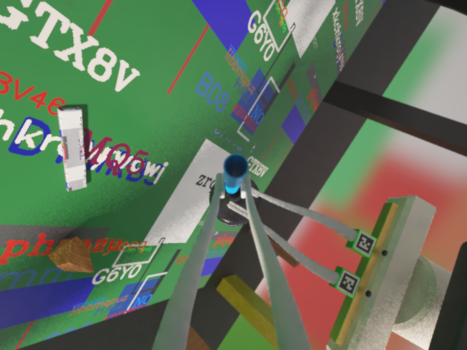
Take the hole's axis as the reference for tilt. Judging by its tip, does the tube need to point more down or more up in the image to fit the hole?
down

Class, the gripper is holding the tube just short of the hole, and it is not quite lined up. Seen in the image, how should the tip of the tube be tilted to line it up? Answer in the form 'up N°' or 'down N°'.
down 6°

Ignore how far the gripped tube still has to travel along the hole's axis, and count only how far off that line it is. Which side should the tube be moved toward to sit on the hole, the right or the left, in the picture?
right

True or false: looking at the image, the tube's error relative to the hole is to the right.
False

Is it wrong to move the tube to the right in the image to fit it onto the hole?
No
